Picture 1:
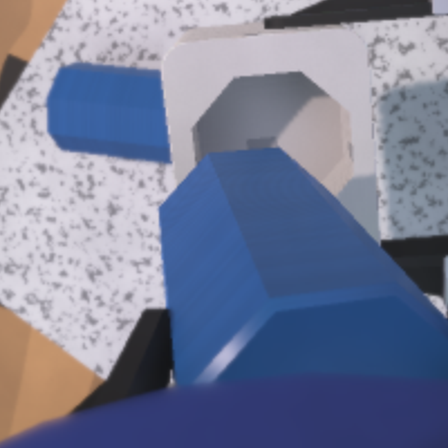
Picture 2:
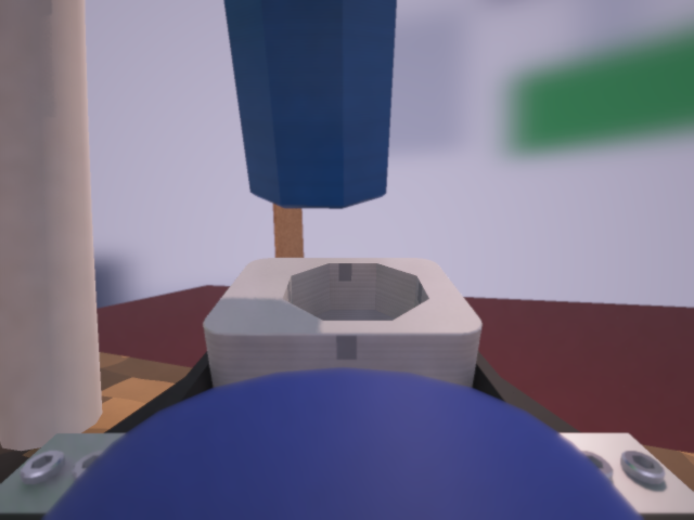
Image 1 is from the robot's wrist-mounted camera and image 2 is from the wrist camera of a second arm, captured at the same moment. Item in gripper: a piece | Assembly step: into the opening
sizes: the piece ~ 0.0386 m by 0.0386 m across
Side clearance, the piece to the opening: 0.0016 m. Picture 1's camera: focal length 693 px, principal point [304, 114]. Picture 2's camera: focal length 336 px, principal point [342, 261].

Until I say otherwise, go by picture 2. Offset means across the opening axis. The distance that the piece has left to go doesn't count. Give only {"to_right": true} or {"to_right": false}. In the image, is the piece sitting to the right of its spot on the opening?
{"to_right": false}
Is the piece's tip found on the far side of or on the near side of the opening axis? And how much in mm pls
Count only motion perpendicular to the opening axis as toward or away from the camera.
far side, 9.0 mm
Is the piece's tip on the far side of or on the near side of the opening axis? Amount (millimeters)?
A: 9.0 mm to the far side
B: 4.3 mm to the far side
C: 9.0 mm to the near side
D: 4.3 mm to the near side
A
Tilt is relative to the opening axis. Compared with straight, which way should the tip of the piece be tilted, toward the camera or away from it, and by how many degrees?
Toward the camera, 8°
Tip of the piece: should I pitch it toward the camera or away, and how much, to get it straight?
Toward, 8°
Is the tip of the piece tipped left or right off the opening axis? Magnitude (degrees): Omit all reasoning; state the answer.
right, 1°
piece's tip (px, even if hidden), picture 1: [246, 231]
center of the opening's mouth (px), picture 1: [274, 152]
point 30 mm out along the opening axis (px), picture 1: [282, 185]
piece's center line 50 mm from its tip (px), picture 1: [295, 340]
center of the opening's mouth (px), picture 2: [354, 286]
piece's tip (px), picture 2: [320, 189]
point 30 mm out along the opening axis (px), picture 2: [356, 187]
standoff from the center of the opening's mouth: 28.3 mm
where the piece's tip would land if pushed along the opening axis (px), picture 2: [322, 275]
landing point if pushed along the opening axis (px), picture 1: [245, 192]
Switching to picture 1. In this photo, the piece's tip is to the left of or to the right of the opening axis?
left
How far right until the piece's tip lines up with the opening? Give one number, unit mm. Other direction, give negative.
9.1
